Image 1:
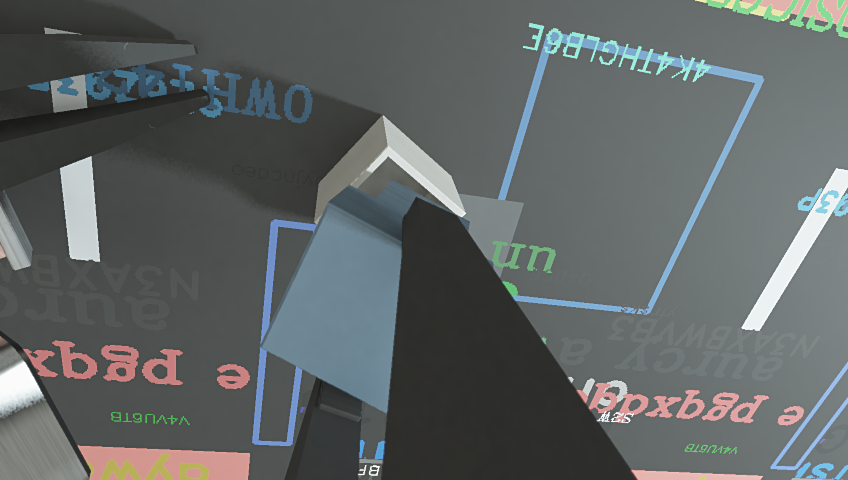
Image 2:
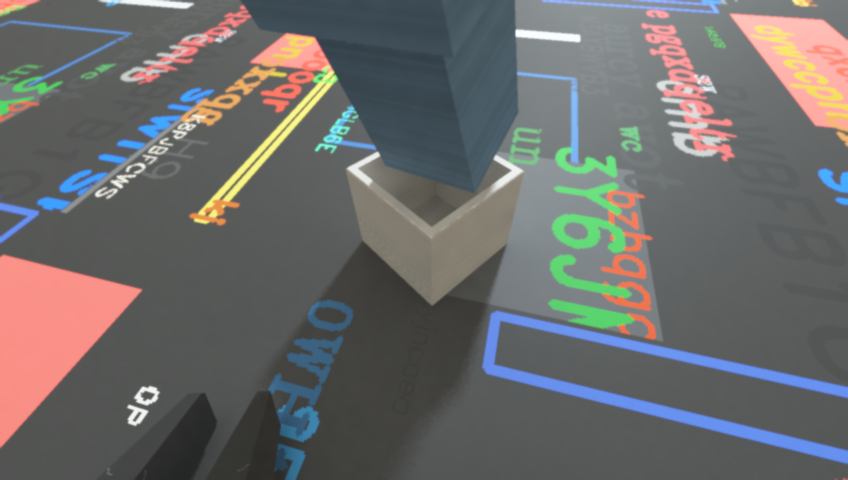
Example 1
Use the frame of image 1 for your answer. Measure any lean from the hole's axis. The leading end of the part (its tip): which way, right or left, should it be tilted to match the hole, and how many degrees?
Left, 12°

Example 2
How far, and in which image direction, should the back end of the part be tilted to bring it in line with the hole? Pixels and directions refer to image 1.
12° to the right

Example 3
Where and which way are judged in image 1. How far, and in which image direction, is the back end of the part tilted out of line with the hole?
12° to the left

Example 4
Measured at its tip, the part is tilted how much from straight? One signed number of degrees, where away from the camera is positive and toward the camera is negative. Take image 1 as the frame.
+14°

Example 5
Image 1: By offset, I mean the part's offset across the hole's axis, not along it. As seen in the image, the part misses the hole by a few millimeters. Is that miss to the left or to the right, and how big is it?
To the right, 7.1 mm

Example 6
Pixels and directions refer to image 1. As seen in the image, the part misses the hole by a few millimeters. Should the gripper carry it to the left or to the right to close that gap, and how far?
To the left, 7.1 mm

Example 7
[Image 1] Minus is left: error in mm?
7.1 mm

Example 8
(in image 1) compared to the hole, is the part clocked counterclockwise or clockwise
counterclockwise

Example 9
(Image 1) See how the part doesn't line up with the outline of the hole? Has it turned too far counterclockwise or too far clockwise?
counterclockwise

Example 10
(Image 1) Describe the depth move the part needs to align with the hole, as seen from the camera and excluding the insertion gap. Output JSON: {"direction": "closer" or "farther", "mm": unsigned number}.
{"direction": "closer", "mm": 6.6}

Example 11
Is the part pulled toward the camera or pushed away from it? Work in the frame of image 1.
pushed

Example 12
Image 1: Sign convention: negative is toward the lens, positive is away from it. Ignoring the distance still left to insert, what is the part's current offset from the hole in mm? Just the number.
6.6
